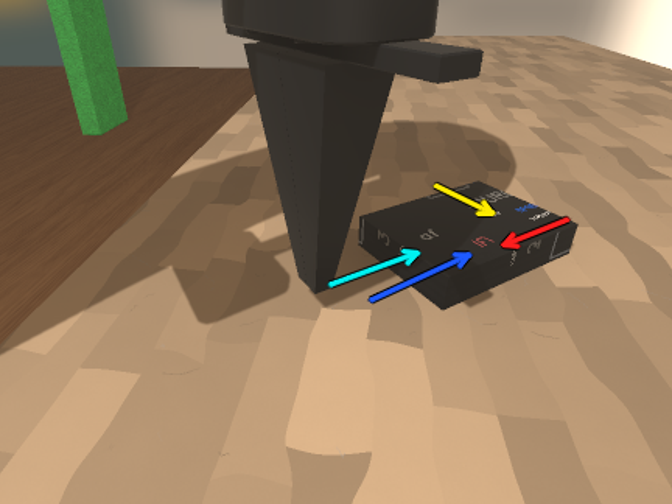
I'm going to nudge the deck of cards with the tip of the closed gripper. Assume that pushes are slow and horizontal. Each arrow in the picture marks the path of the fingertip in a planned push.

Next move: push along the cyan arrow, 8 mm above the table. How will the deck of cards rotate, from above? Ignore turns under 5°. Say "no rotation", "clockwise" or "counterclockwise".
no rotation
